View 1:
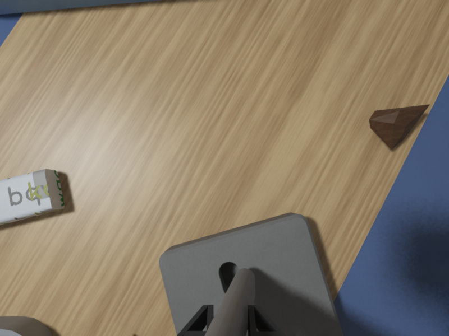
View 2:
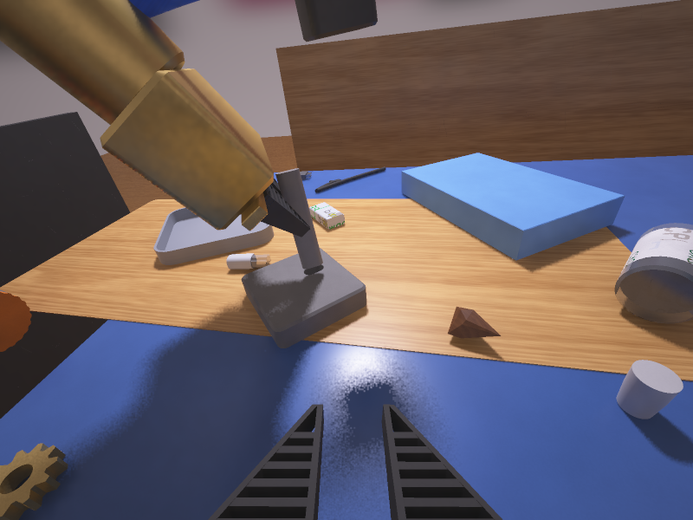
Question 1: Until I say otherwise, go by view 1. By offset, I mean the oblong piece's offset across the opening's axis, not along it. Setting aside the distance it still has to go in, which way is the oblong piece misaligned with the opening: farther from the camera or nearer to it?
Farther
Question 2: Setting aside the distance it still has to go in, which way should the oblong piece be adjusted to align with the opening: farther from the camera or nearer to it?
Nearer
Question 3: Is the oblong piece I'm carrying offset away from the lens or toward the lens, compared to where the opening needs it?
It's offset away from the lens.
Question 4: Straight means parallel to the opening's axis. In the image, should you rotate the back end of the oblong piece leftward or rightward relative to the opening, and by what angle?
Rightward, 11°
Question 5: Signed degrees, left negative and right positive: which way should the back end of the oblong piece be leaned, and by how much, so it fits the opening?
+11°
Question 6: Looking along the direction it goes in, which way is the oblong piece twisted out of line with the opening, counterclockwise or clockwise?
It's twisted 16° clockwise out of line.
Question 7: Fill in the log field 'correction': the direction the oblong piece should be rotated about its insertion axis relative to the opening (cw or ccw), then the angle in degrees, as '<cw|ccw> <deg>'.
ccw 16
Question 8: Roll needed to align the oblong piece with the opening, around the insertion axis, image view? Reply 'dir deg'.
ccw 16
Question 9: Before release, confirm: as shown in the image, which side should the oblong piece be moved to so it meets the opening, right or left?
Left
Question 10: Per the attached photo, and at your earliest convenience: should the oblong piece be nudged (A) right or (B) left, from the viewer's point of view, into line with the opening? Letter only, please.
B
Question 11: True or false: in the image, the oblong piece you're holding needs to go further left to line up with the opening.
True
